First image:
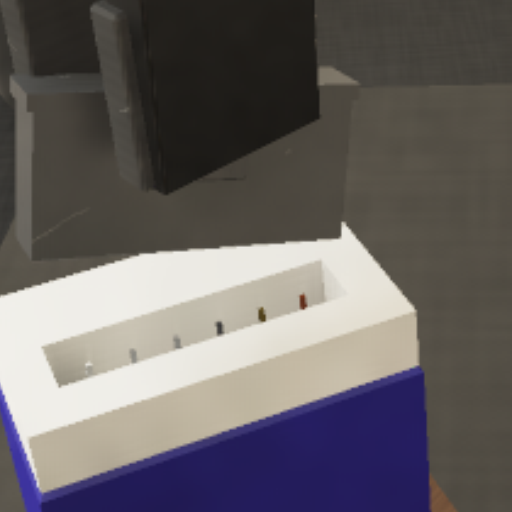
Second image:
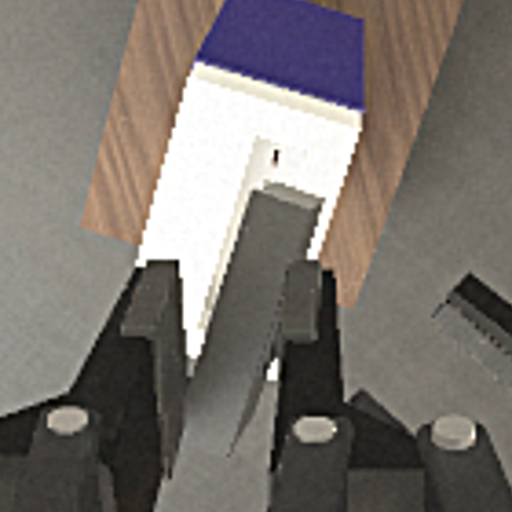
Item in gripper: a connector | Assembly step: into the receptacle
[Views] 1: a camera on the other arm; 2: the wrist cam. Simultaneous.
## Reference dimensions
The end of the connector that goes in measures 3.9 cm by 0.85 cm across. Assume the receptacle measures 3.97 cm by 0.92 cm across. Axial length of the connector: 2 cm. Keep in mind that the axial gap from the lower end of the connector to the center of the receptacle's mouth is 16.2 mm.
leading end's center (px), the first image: [181, 239]
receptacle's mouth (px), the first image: [196, 320]
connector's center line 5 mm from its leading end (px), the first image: [183, 200]
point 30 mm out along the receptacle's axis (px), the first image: [165, 122]
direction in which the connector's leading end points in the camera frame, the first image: [-0.07, 0.95, 0.31]
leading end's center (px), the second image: [265, 300]
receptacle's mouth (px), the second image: [249, 243]
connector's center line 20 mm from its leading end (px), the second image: [239, 327]
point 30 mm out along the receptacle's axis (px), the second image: [231, 327]
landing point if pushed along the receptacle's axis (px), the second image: [272, 257]
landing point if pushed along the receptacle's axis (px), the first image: [197, 342]

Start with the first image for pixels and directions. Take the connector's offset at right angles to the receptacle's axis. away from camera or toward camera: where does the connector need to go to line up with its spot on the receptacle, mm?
away from camera, 4.7 mm

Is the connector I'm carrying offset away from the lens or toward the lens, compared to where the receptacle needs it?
It's offset toward the lens.

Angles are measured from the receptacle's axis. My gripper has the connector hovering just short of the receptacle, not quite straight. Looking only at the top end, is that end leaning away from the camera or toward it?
Away from the camera.

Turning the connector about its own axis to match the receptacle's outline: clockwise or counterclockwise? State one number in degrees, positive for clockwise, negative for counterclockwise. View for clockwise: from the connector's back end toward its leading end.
0

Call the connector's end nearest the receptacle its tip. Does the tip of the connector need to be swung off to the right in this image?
Yes.

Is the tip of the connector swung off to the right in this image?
No.

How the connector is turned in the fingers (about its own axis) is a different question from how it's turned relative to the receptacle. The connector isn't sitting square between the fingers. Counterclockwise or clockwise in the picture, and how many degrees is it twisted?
Clockwise, 18°

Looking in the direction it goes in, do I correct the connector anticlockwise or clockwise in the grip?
anticlockwise

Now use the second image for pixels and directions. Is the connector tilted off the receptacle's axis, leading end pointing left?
no

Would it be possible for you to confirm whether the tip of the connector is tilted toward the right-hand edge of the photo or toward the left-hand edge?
It is tilted toward the right-hand edge.
